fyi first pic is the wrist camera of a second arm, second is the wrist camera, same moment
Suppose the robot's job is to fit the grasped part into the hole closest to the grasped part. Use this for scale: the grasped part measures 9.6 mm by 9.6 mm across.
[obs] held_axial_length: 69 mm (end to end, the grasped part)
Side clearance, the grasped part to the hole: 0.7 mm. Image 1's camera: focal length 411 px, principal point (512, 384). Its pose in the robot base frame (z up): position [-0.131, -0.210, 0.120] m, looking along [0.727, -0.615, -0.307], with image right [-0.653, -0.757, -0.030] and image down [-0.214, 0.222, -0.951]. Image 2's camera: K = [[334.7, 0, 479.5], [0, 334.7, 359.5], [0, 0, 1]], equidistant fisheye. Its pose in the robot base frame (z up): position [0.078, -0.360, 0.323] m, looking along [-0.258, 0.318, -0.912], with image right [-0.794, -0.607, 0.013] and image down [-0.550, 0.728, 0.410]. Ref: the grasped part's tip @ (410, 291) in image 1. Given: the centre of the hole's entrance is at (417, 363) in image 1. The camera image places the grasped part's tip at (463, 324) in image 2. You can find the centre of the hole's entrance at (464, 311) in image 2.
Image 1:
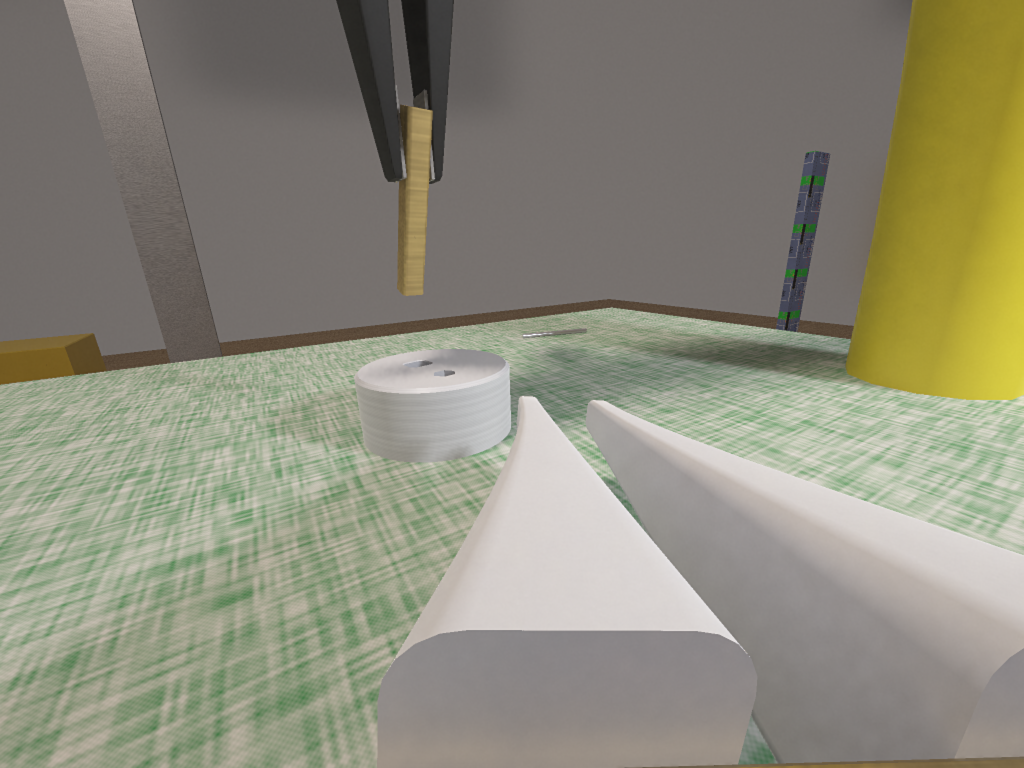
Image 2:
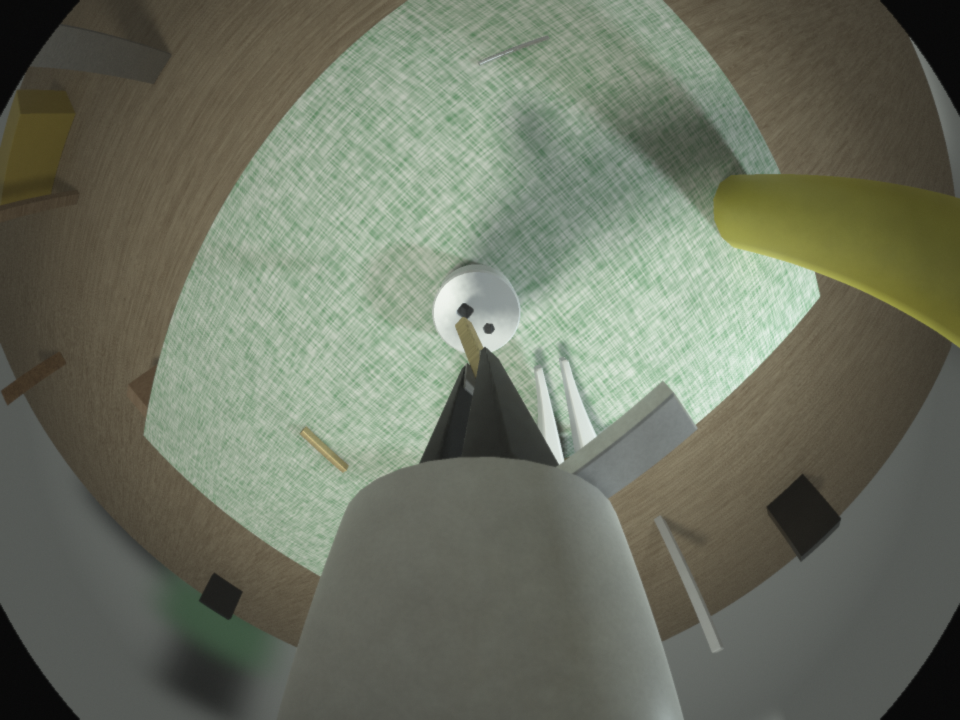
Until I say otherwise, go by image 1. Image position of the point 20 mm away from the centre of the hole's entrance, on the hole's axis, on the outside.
(413, 321)
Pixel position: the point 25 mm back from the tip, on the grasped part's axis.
(412, 234)
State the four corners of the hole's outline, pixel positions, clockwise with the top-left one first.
(401, 363), (422, 359), (433, 363), (412, 367)
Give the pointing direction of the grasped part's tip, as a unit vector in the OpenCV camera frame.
[-0.16, 0.83, 0.53]
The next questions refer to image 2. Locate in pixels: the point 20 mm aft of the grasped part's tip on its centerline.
(470, 340)
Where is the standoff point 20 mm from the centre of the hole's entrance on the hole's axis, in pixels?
(464, 318)
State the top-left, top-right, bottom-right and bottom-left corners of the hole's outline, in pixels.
(463, 301), (474, 310), (466, 320), (455, 312)
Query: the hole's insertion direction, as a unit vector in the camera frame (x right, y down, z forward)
[-0.01, -0.41, 0.91]
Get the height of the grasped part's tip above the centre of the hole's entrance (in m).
0.0335 m
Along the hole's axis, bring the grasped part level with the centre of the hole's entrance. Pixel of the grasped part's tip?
(464, 311)
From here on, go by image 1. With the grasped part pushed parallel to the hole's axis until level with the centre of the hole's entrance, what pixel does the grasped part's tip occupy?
(417, 363)
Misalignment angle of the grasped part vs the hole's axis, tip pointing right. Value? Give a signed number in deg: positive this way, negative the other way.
-7.3
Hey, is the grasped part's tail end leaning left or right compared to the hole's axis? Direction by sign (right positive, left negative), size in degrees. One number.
+7.3
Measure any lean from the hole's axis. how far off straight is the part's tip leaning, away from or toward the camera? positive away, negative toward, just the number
+17.0°
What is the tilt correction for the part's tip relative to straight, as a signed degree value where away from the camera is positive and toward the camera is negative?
-17.0°
